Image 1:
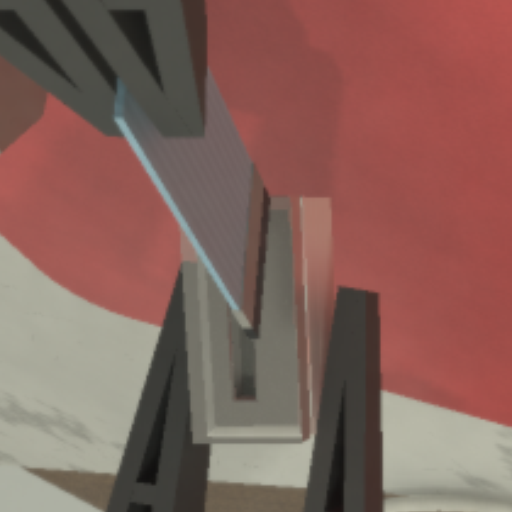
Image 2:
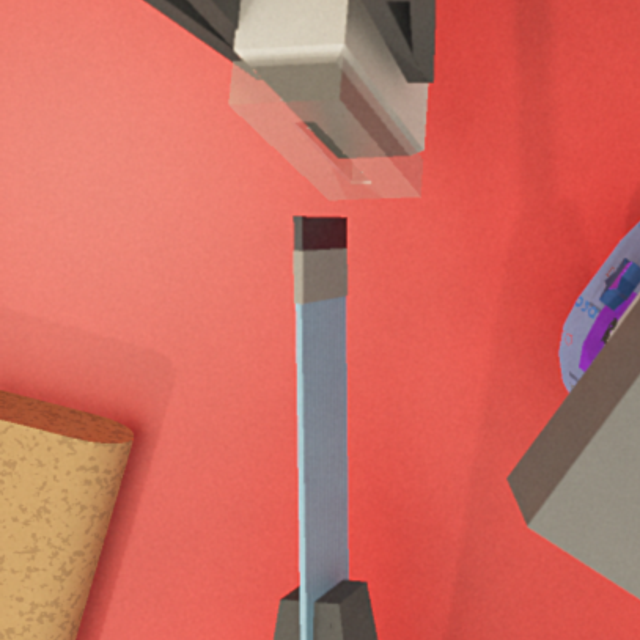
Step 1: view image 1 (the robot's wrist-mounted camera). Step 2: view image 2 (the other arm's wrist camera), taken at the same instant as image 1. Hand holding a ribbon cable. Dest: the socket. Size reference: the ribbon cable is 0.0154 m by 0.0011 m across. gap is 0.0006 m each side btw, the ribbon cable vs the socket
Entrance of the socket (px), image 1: (240, 322)
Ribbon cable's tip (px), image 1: (259, 268)
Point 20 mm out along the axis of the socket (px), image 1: (191, 335)
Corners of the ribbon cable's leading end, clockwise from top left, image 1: (260, 197), (270, 198), (259, 339), (248, 338)
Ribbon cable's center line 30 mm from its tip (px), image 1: (201, 157)
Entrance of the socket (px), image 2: (333, 155)
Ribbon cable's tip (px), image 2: (321, 216)
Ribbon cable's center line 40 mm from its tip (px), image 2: (325, 539)
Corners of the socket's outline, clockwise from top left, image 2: (293, 123), (313, 122), (369, 183), (351, 183)
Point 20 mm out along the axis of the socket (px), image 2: (320, 322)
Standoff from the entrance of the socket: 5.1 mm
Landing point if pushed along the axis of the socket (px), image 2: (324, 176)
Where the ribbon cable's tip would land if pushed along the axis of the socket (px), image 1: (270, 266)

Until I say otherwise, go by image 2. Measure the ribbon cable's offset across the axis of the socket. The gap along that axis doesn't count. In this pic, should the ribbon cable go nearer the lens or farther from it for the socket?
Nearer

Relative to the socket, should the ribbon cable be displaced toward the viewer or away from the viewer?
Toward the viewer

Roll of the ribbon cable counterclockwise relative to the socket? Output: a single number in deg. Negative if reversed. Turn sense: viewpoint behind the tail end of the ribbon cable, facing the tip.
-3

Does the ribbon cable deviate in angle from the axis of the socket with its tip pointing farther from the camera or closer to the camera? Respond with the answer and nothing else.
Closer

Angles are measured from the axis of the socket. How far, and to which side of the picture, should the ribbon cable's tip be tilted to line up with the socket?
5° to the right

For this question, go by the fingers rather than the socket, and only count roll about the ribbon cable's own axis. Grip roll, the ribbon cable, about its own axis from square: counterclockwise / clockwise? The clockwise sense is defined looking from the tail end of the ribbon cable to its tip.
Clockwise

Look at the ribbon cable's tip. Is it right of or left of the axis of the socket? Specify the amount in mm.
Left, 0.8 mm

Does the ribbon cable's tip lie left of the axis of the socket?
Yes
